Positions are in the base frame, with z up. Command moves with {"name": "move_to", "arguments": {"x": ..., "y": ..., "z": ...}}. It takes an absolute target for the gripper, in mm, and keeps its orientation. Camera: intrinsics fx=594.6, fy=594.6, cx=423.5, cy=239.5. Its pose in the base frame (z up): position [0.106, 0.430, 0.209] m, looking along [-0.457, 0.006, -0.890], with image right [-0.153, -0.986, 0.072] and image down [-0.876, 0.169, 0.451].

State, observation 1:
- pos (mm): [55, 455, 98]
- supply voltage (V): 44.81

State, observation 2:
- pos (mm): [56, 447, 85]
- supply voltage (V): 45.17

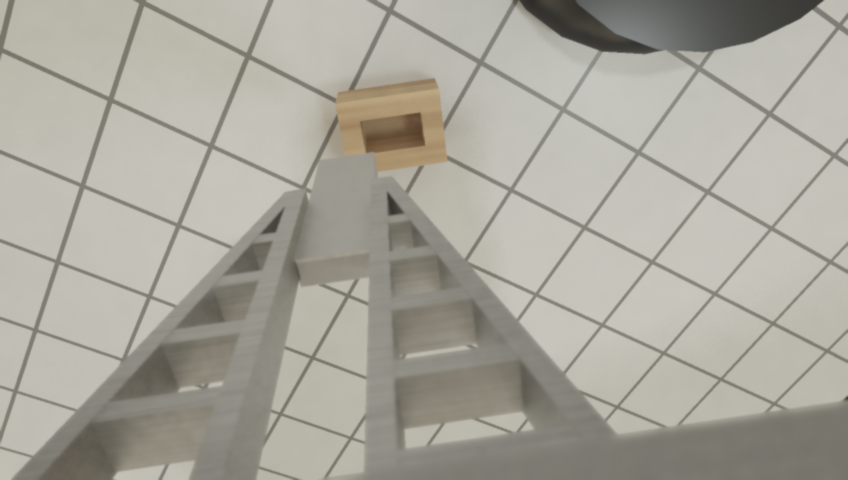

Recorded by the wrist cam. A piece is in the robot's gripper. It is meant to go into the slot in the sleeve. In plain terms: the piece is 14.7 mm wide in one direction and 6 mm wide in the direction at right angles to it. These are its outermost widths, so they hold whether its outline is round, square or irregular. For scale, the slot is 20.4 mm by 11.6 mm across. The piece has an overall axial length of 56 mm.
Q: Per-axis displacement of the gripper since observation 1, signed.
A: [1, -8, -13]
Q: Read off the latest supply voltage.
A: 45.17 V
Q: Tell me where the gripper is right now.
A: [56, 447, 85]
